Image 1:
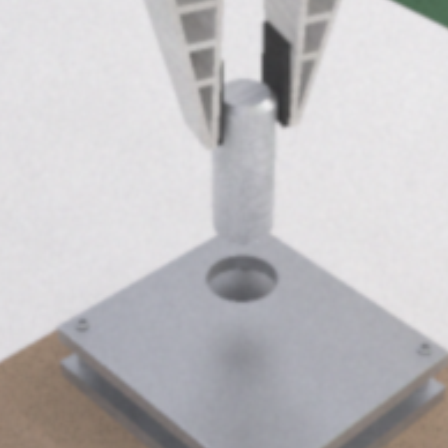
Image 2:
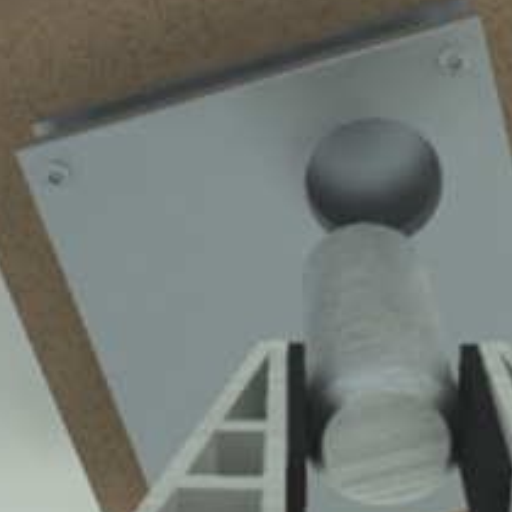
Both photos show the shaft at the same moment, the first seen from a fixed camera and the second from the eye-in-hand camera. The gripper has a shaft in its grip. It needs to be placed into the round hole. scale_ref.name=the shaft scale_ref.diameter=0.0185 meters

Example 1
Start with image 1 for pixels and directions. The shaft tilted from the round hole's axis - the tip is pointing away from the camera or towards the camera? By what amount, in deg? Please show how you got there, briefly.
If it were straight, the shaft would be seen about 52° from end-on
It's seen about 52° from end-on
Its tail end leans 52 - 52 = 0°
Answer: 0°
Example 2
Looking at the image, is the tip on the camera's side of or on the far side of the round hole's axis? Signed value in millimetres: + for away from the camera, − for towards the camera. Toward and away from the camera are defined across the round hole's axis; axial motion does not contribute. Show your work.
Image 1: tip at (242, 228), round hole at (242, 278)
Image 2: tip at (364, 276), round hole at (373, 184)
Let g be the gap along the axis, d the offset away from image 1's camera, and s the offset to the right in image 1
s ≈ 0.1 mm
In image 1 it looks 15.0 mm out along the axis: 0.76 g + 0.65 d = 15.0
In image 2 it looks 13.2 mm out along the axis: 0.34 g - 0.74 d + 0.58 s = 13.2
Solving: g = 25.1 mm, d = -6.2 mm
Answer: -6.2
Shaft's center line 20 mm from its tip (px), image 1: (243, 174)
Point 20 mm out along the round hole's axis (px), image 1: (242, 228)
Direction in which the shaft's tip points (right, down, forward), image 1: [-0.05, 0.80, 0.60]
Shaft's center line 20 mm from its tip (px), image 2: (371, 335)
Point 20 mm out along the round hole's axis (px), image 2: (381, 228)
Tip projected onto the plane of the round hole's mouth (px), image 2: (356, 216)
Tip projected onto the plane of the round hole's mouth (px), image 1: (242, 291)
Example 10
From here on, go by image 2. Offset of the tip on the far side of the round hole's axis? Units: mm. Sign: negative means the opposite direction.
+5.1
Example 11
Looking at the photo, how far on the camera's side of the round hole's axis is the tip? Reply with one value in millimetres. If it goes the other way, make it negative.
-5.1
